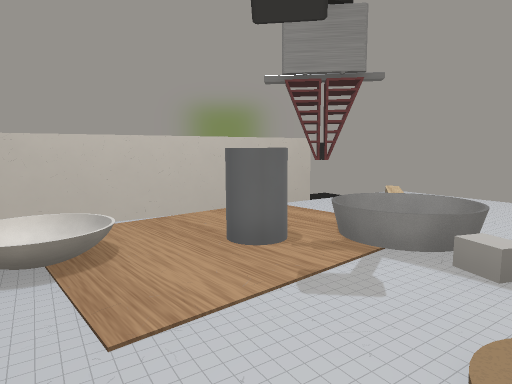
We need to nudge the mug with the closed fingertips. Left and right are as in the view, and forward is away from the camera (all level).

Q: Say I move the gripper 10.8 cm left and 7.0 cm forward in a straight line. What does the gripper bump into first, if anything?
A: The mug
